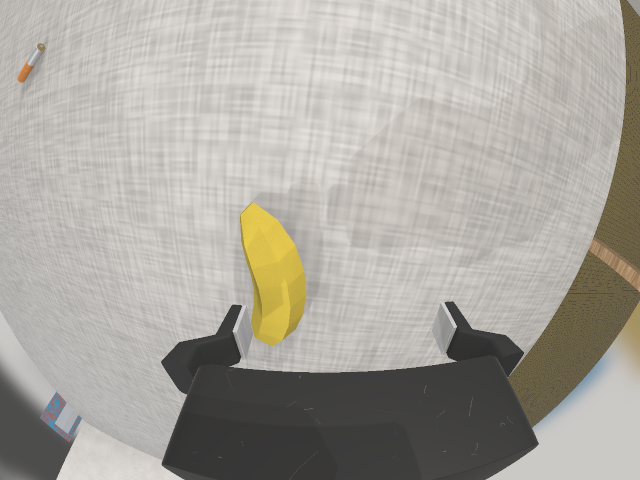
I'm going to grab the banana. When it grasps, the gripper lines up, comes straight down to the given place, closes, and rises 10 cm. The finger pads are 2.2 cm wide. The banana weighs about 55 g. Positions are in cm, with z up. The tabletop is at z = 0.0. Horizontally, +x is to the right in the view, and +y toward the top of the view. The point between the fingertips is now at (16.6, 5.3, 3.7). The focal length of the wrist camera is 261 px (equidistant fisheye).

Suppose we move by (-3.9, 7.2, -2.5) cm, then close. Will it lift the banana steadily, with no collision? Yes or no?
No

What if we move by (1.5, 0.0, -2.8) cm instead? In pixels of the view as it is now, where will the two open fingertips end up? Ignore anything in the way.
(283, 291) and (442, 287)

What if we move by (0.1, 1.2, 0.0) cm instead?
(249, 303) and (443, 300)

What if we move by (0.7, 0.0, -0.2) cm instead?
(262, 318) and (444, 313)

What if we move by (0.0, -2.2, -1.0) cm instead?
(258, 334) and (422, 331)
